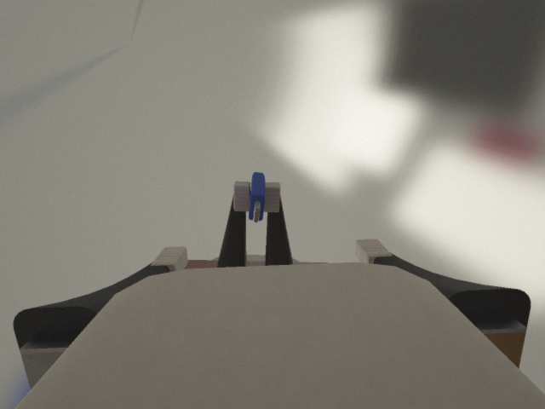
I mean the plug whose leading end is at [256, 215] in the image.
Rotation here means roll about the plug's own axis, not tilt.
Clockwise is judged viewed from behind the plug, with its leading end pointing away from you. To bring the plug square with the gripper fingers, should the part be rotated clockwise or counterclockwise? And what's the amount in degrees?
5° clockwise
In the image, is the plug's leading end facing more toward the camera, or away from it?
Toward
